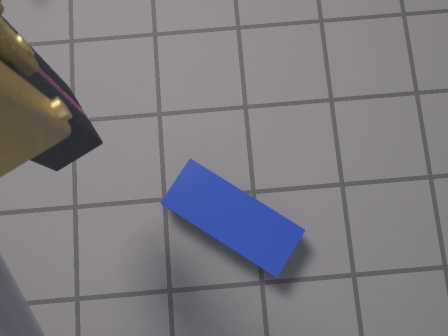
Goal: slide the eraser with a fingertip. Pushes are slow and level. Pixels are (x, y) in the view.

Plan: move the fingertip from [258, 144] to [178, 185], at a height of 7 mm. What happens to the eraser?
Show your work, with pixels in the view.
In the view, it goes mostly left.
The center of mass is at [232, 217].
The push's line passes above the center of mass.
Pushing left, above the center of mass, turns it counterclockwise.
Answer: It slides, and turns counterclockwise by about 35° (seen from above).
